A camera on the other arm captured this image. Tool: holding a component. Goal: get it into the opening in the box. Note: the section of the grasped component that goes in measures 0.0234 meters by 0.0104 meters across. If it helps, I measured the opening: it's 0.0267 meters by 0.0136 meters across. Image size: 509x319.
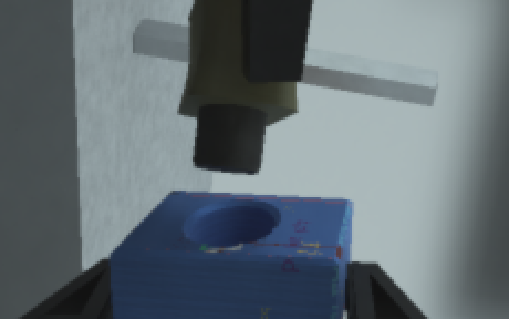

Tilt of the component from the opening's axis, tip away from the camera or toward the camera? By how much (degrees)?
toward, 15°
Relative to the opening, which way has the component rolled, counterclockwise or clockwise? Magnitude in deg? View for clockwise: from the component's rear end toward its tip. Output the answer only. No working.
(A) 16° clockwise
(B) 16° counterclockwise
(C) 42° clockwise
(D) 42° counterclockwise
B
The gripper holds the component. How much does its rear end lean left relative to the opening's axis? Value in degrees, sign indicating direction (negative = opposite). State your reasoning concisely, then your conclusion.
Tip at (225, 169)
20 mm back along its center line: (241, 40)
If it were straight, that would be at (225, 37)
The difference has a component of 16.4 px right
At about 6.65 px/mm, that's 16.4 / 6.65 = 2.5 mm
Its rear end leans asin(2.5 / 20) = 7° that way, so its tip points left
So: -7
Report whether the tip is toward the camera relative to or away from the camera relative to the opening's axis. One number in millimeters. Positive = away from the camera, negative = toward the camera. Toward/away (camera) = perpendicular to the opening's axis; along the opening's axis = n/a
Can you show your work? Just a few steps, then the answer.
Tip at (225, 169), opening at (233, 220)
Gap along the axis ≈ 10.3 mm
Pushed straight in, it lands at (226, 233)
Its miss has a component of 12.8 px toward the camera
Scale that way ≈ 1.74 px/mm
Offset = 12.8 / 1.74 = 7.4 mm
So: -7.4
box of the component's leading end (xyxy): [193, 165, 258, 174]
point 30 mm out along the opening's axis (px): (232, 35)
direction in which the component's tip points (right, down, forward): [-0.12, 0.99, 0.05]
